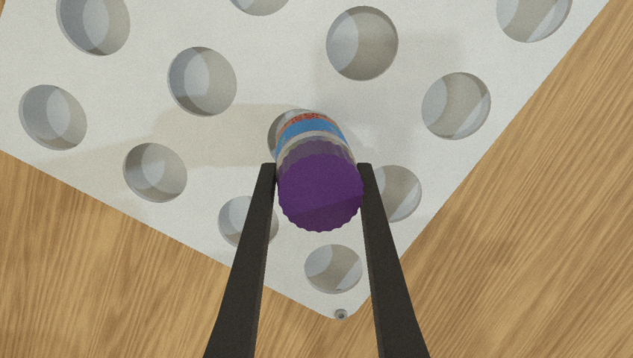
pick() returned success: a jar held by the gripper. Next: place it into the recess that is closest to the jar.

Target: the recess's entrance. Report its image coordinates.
(300, 141)
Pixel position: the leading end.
(309, 142)
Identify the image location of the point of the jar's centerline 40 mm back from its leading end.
(318, 183)
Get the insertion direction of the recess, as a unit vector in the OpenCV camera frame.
[0.01, -0.37, 0.93]
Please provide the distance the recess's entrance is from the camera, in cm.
17.2 cm
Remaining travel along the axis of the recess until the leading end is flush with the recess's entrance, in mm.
9.1 mm
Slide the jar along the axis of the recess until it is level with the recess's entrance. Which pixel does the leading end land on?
(310, 135)
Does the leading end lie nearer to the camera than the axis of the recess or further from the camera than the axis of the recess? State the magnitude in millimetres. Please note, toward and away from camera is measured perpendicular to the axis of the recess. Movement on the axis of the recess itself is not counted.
nearer, 3.0 mm
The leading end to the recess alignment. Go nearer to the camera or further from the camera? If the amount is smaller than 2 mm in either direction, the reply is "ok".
further
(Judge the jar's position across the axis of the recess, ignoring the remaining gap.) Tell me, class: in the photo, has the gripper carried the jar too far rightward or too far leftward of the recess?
It has carried it too far rightward.
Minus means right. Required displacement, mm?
3.4 mm
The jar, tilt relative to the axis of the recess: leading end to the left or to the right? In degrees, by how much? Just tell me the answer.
left, 5 deg
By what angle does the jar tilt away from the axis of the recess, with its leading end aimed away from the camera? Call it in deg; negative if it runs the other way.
1
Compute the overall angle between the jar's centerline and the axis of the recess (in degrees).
5 deg
